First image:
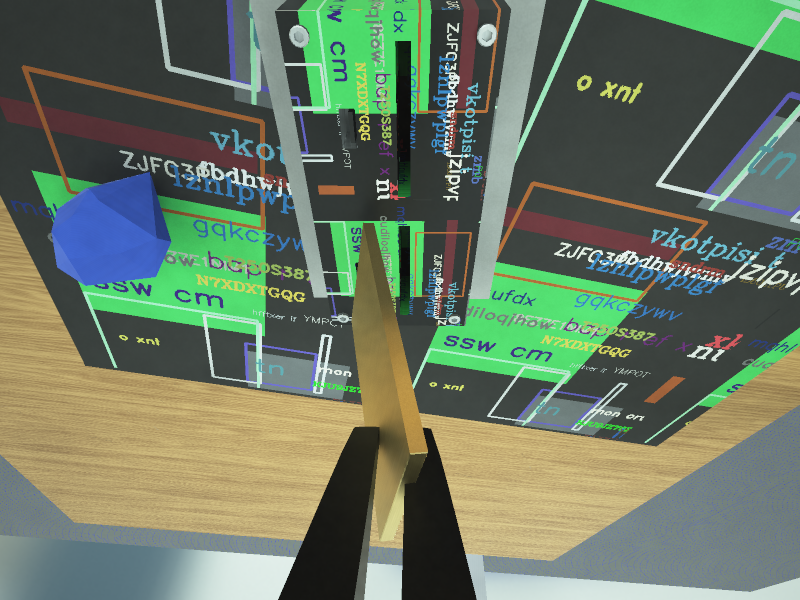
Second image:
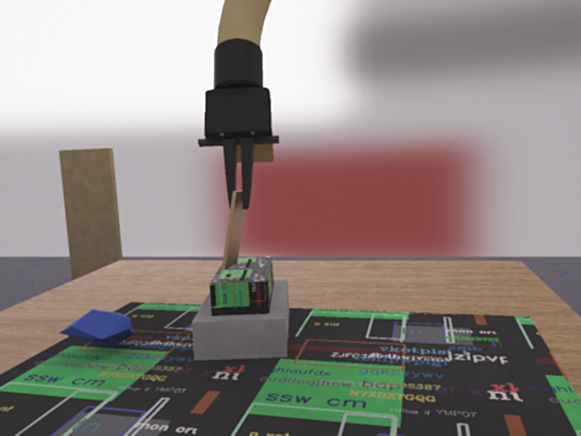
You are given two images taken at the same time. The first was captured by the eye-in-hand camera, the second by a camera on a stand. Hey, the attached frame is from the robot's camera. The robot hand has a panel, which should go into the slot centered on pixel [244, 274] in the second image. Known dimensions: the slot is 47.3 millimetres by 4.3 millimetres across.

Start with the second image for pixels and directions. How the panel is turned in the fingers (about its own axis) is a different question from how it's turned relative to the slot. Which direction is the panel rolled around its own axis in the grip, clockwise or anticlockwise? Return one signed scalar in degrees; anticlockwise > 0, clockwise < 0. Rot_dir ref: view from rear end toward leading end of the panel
-10

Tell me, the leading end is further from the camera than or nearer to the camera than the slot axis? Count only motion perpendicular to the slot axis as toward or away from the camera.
Further

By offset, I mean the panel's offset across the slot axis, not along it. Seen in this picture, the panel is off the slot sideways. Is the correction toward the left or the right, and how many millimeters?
Toward the right, 15.0 mm

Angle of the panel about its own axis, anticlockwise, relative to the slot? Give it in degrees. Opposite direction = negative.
-10

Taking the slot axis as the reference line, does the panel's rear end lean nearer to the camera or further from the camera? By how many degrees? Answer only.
0°

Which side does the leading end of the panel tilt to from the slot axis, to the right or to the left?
Left

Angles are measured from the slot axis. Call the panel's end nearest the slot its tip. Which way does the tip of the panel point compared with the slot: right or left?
Left
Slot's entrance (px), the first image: (404, 274)
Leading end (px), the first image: (361, 275)
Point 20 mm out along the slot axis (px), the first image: (403, 310)
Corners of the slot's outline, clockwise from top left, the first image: (398, 225), (410, 226), (409, 314), (399, 314)
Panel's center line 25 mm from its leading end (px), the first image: (369, 323)
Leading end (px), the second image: (229, 266)
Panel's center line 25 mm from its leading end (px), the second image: (233, 244)
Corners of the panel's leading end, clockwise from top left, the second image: (221, 269), (234, 262), (237, 263), (224, 270)
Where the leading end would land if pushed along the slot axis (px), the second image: (230, 273)
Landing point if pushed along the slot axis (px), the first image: (363, 260)

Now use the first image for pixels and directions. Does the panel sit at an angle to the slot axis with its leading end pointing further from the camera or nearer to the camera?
Further

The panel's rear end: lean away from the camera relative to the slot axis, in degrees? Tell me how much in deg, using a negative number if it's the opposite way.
-3
